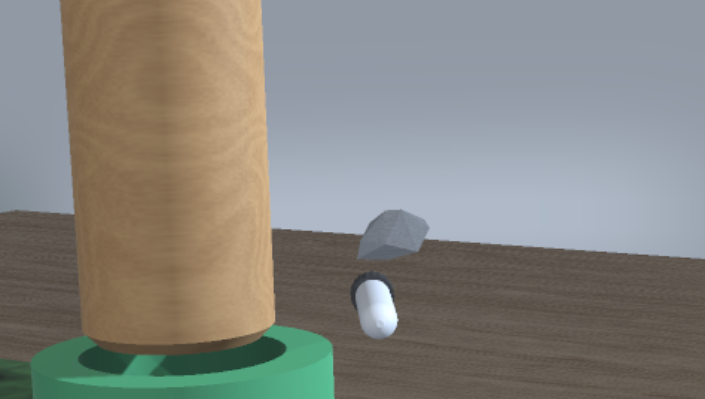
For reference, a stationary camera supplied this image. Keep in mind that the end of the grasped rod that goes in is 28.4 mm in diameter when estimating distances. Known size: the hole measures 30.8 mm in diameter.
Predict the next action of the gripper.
It's lined up and straight, so slide it straight in.
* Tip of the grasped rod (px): (179, 337)
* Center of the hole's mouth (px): (183, 352)
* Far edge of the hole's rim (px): (181, 331)
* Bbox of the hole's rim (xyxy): [78, 331, 286, 376]
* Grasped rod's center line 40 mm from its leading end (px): (164, 65)
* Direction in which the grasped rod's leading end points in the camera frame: [0.02, 0.98, 0.21]
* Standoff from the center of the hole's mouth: 2.1 mm
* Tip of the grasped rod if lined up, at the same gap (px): (182, 338)
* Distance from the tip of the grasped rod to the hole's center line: 0.8 mm
